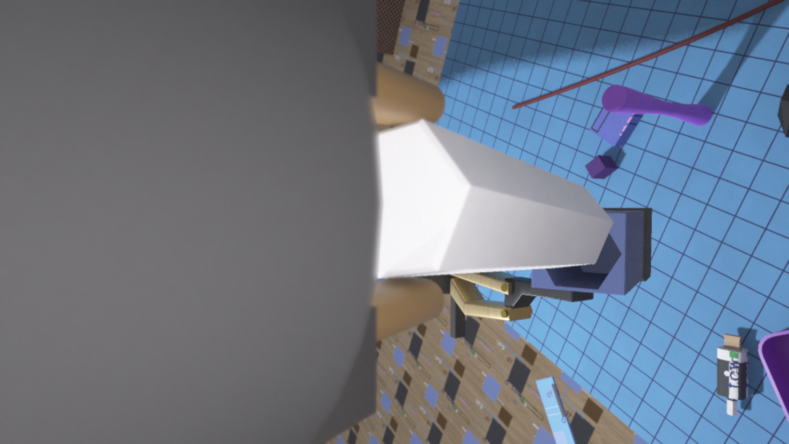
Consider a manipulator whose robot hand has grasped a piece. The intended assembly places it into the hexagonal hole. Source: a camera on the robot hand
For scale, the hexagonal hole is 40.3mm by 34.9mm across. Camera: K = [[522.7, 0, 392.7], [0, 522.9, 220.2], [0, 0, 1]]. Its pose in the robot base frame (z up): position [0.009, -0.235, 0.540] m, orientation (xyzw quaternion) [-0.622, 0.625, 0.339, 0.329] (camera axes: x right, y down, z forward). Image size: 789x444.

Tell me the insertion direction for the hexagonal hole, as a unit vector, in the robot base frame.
[0.01, 0.41, -0.91]
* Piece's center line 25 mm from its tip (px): [550, 225]
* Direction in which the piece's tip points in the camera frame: [0.56, 0.06, 0.82]
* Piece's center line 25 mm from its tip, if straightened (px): [553, 230]
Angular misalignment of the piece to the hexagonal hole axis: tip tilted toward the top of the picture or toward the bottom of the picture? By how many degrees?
Down, 4.8°
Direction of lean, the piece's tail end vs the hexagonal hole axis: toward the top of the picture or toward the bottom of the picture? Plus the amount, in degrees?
Up, 4.8°
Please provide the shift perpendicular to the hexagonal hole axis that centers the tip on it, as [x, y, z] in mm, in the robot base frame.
[-12.0, 0.2, -0.1]
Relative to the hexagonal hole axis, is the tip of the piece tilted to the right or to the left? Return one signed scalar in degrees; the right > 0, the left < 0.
2.3
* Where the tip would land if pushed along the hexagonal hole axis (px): [576, 226]
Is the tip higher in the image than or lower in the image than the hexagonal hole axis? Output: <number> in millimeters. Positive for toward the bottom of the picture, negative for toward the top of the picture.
-12
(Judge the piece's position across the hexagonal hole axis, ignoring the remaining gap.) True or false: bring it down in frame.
True
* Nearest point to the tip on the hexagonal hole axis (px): [568, 254]
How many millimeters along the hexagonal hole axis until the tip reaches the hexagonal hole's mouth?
Can't tell exactly when looking along the axis: roughly 1 to 29 mm. A side view would help.
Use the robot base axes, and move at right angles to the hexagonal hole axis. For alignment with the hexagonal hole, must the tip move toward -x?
Yes
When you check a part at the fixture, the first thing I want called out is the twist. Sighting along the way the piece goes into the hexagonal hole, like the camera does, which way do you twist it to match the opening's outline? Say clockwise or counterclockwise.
clockwise
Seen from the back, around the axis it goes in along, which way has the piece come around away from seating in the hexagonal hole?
Counterclockwise
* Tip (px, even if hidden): [568, 228]
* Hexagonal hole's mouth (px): [576, 251]
